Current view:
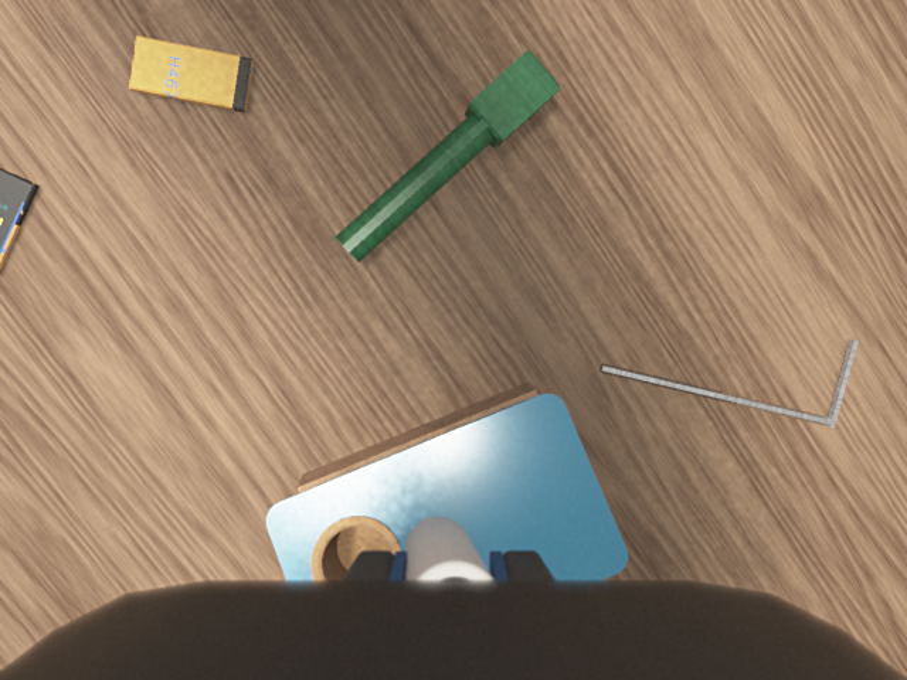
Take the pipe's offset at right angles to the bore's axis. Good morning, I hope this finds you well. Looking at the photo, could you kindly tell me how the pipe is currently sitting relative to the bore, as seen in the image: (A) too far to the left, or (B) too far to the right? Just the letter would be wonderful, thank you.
B
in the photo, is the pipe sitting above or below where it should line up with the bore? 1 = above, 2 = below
1
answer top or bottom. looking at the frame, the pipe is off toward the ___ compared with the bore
top
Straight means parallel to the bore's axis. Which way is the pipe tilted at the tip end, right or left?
Left
